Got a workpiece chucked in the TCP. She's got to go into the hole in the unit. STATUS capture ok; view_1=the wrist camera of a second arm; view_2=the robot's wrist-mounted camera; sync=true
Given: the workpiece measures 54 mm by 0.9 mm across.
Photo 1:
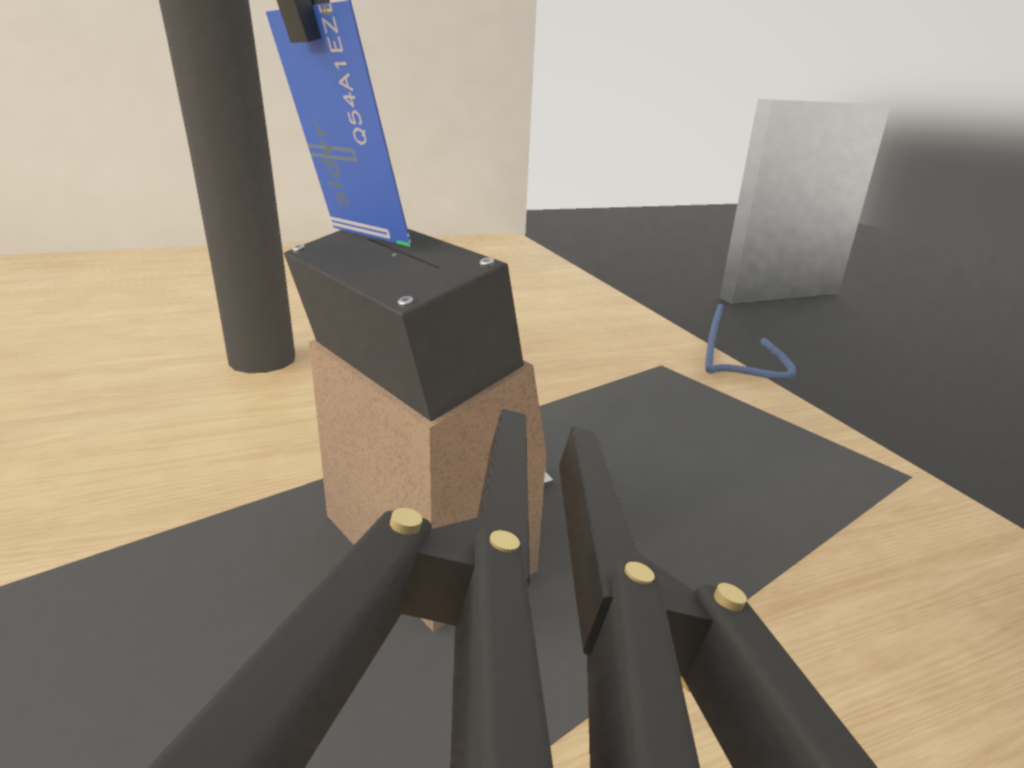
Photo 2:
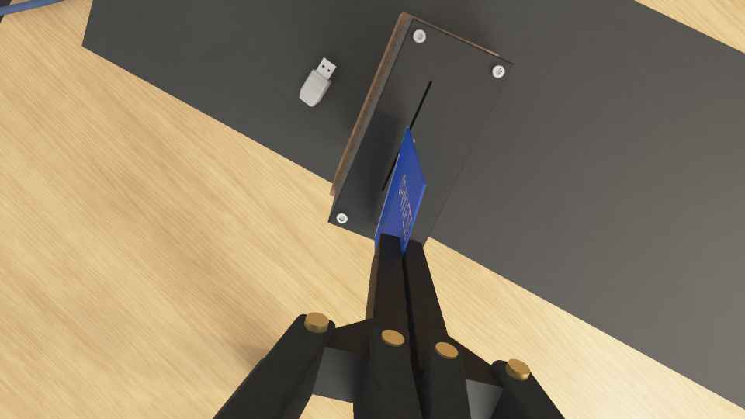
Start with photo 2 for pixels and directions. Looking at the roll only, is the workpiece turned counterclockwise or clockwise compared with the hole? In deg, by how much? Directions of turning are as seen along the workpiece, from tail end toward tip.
8° counterclockwise

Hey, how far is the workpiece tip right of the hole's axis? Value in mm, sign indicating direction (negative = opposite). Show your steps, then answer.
Tip at (391, 182), hole at (405, 138)
Gap along the axis ≈ 3.2 mm
Pushed straight in, it lands at (390, 180)
Its miss has a component of 14.2 px left
Scale that way ≈ 2.19 px/mm
Offset = 14.2 / 2.19 = 6.5 mm
Final answer: -6.5

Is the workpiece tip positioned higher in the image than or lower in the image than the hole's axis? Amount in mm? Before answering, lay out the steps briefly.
Tip at (391, 182), hole at (405, 138)
Gap along the axis ≈ 3.2 mm
Pushed straight in, it lands at (390, 180)
Its miss has a component of 42.4 px down in the image
Scale that way ≈ 2.13 px/mm
Offset = 42.4 / 2.13 = 19.9 mm
Final answer: 19.9 mm lower

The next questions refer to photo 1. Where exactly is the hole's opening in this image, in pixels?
(401, 252)

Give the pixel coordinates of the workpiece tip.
(370, 236)

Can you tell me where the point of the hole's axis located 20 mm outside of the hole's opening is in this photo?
(389, 205)

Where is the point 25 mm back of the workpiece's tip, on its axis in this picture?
(354, 178)

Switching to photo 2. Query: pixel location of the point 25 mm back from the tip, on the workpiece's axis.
(392, 200)

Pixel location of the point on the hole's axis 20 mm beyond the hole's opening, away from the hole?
(408, 148)

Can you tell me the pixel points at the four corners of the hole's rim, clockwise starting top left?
(429, 82), (431, 83), (384, 189), (381, 188)

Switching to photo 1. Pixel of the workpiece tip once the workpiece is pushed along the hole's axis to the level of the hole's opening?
(372, 243)

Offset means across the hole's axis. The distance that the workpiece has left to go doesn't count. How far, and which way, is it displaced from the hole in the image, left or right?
10.7 mm left

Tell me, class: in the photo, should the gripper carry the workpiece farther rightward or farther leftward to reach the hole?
It should carry it farther rightward.
